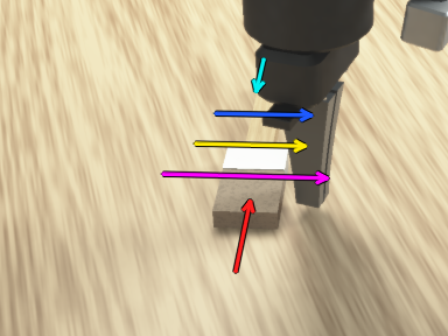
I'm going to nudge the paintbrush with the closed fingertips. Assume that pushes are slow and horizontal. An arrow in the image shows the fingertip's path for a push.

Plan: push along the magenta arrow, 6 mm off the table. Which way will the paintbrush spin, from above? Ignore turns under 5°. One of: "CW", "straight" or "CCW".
CCW

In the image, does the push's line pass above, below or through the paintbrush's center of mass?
Below it

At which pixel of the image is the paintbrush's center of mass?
[258, 154]

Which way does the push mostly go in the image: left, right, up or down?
right

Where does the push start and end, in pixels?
From [163, 174] to [326, 178]
